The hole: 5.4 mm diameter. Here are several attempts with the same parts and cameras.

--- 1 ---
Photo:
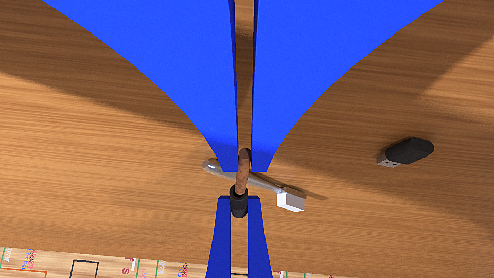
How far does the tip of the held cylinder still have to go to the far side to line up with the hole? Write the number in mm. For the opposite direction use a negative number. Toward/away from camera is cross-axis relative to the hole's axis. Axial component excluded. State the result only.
-1
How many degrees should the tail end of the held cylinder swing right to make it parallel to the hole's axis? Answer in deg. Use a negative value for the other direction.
-4.0
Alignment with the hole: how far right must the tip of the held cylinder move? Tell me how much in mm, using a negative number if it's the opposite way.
-1
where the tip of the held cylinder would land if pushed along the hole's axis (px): [240, 190]

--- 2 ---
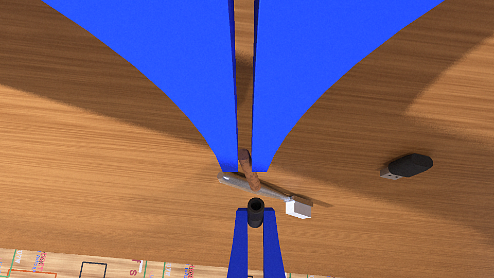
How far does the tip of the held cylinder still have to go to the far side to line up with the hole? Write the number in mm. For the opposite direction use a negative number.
-1
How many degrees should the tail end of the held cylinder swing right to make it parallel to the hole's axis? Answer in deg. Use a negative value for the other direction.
9.2
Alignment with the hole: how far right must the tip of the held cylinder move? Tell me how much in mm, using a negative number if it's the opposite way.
1
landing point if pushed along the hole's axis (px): [254, 203]

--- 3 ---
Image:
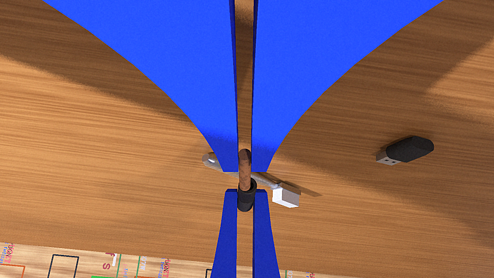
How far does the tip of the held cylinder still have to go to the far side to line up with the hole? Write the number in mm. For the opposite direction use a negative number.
1
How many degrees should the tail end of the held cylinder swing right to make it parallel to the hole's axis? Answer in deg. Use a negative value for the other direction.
3.2
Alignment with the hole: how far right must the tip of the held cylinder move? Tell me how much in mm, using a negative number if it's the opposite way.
1
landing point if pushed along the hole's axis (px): [244, 186]
